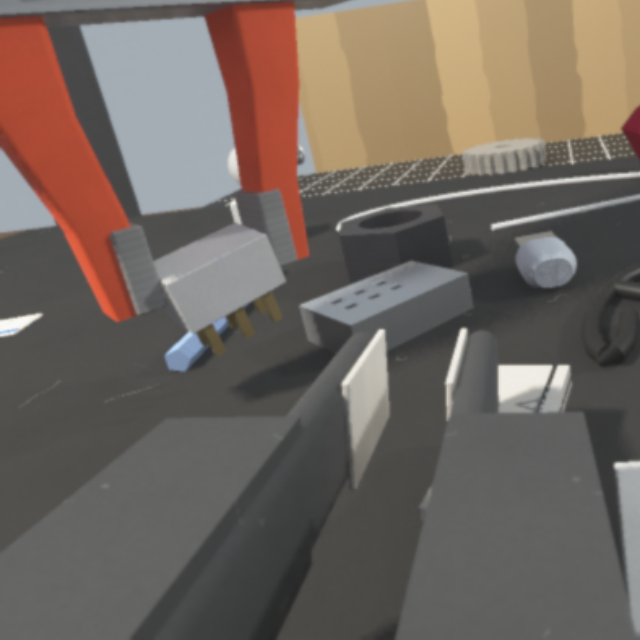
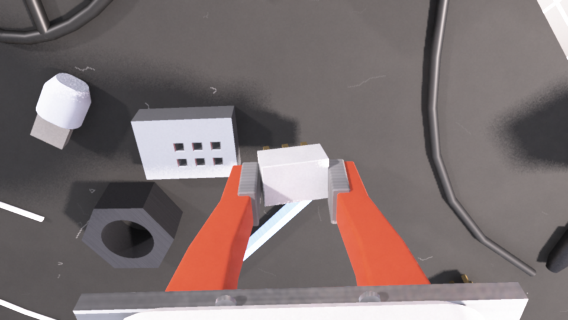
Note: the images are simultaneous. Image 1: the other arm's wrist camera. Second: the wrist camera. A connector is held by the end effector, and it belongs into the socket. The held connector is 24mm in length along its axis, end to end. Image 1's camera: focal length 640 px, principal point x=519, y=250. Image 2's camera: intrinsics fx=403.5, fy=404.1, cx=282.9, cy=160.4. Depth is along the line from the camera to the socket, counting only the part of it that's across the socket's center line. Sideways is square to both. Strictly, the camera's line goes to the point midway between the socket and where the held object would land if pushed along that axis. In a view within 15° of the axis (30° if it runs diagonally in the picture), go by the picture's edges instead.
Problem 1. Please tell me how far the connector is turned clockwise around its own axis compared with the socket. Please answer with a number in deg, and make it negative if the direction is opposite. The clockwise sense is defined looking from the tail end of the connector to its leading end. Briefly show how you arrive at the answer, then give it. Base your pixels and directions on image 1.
Across its leading end, its midline runs from x=209, y=349 to x=273, y=312
Matched to the socket, that would run from x=209, y=349 to x=273, y=312
So it's rolled about 0°
Final answer: 0
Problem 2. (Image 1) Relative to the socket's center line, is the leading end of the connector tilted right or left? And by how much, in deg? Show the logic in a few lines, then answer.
Leading end at x=242, y=330
20 mm back along its center line: x=211, y=265
If it were straight, that would be at x=221, y=258
The difference has a component of 10.3 px left
At about 4.39 px/mm, that's 10.3 / 4.39 = 2.3 mm
Its tail end leans asin(2.3 / 20) = 7° that way, so its leading end points right
Final answer: Right, 7°
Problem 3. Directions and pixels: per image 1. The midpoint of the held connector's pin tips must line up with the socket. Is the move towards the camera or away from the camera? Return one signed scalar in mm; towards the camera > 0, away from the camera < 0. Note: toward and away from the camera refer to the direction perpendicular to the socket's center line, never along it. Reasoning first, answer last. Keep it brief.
Image 1: leading end at x=242, y=330, socket at x=366, y=293
Image 2: leading end at x=285, y=155, socket at x=199, y=154
Let g be the gap along the axis, d the offset away from image 1's camera, and s the offset to the right in image 1
s ≈ -34.4 mm
In image 1 it looks -2.2 mm out along the axis: 0.95 g + 0.32 d + 0.03 s = -2.2
In image 2 it looks -11.1 mm out along the axis: 0.56 g + 0.83 d + 0.01 s = -11.1
Solving: g = 4.1 mm, d = -15.7 mm
Final answer: -15.7
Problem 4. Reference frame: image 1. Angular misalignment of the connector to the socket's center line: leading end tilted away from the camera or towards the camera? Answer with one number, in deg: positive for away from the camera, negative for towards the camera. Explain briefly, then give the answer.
If it were straight, the connector would be seen about 71° from end-on
It's seen about 63° from end-on
Its tail end leans 71 - 63 = 8° towards the camera, so its leading end points away from the camera
Final answer: 8
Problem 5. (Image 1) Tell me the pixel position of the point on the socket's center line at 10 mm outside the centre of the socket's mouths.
x=359, y=262
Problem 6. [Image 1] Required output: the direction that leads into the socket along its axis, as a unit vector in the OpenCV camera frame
[0.14, 0.94, 0.30]
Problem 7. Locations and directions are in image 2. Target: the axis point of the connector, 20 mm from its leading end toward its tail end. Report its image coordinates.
x=294, y=177
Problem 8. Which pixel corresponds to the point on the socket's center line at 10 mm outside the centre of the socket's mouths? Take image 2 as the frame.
x=194, y=167
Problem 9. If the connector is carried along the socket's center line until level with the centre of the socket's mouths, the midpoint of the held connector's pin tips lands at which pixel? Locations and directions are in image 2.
x=285, y=150
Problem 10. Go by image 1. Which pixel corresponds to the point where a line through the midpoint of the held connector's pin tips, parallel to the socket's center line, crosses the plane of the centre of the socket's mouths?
x=246, y=344
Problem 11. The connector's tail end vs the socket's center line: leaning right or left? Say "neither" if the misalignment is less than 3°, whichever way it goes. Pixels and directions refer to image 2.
Right
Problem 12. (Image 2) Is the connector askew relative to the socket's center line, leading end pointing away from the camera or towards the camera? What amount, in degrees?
Away, 8°
